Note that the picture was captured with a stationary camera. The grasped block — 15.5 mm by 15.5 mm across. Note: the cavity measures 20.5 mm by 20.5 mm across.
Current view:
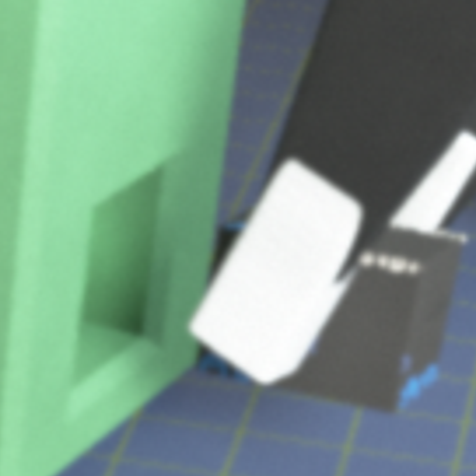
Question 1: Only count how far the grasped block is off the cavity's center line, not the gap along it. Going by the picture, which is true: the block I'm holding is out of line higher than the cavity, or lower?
higher
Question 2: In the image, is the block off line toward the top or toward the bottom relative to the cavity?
Toward the top
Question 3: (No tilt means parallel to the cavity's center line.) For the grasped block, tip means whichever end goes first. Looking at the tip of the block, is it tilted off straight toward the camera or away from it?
Toward
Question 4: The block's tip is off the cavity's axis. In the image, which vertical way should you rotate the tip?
Up
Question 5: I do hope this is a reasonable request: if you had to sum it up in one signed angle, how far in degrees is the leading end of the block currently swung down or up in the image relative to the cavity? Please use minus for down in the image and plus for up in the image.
-2°
